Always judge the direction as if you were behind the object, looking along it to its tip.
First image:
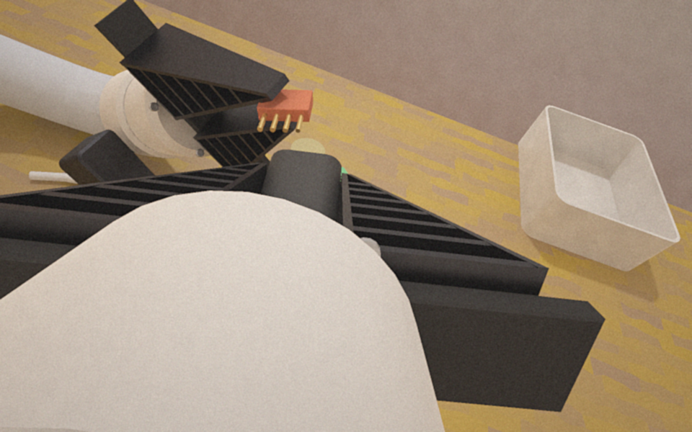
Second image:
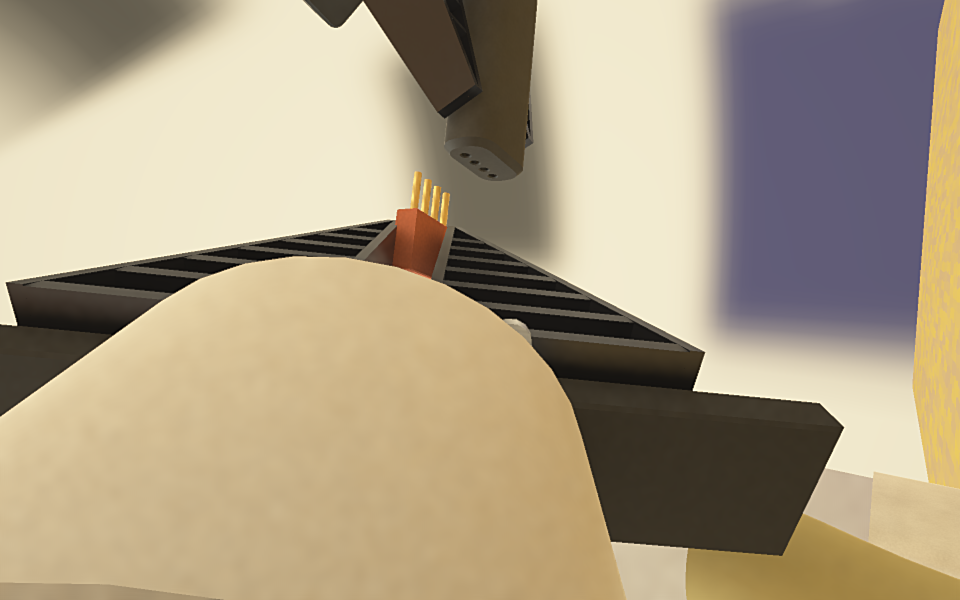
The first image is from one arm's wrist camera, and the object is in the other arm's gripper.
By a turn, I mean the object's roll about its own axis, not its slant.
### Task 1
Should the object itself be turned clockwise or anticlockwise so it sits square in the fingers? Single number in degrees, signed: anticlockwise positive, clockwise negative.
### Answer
-28
